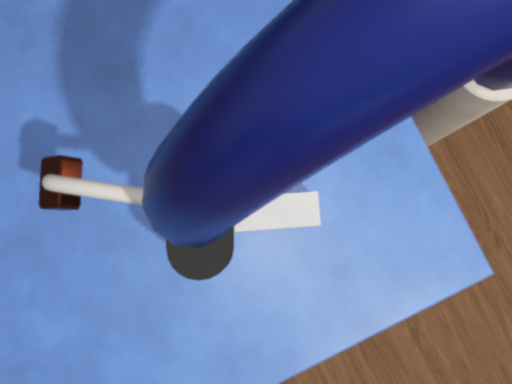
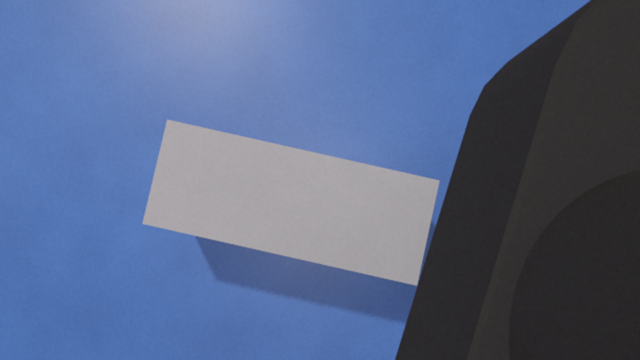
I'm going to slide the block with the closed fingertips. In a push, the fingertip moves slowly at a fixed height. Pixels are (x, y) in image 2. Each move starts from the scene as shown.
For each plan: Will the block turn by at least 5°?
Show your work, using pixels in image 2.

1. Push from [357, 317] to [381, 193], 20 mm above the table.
Center of mass: [295, 201]
Looking along the push, its line passes 31 mm right of the center of mass.
Pushing on the right turns it counterclockwise.
Answer: Yes

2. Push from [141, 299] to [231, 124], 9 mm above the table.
Center of mass: [295, 201]
Looking along the push, its line passes 37 mm left of the center of mass.
Pushing on the left turns it clockwise.
Answer: Yes
